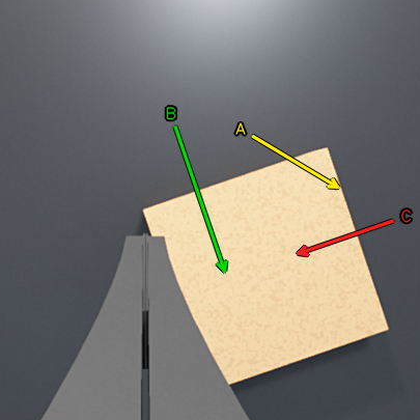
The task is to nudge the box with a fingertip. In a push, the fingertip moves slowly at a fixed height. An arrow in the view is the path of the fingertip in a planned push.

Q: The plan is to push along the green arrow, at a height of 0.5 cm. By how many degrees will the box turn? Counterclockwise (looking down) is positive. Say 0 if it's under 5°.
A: 27
